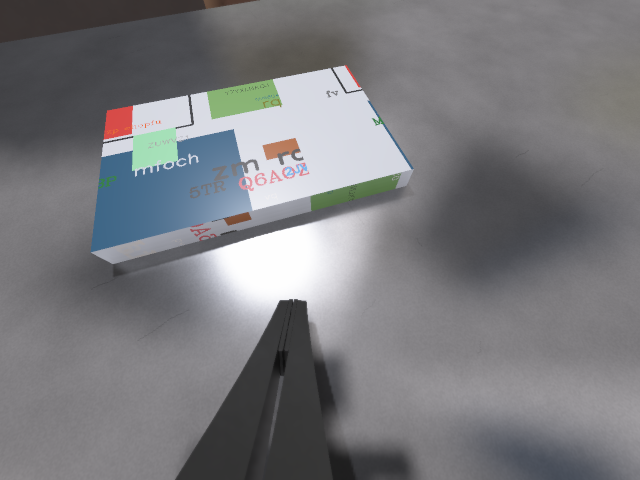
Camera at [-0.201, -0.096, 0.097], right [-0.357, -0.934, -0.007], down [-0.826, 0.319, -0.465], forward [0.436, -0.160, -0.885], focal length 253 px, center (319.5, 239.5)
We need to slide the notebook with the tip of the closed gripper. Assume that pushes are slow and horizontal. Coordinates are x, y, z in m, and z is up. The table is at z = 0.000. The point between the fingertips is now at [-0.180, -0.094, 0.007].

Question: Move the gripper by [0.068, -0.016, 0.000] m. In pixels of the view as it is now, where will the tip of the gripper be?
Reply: [281, 162]

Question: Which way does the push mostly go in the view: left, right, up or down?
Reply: up

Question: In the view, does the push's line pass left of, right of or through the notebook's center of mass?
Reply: Right of it

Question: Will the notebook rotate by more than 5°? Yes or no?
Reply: Yes

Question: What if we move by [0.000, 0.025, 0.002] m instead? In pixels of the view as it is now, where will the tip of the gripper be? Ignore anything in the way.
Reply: [220, 336]

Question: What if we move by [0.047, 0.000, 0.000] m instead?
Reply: [259, 205]

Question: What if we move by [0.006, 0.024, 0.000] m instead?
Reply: [221, 318]
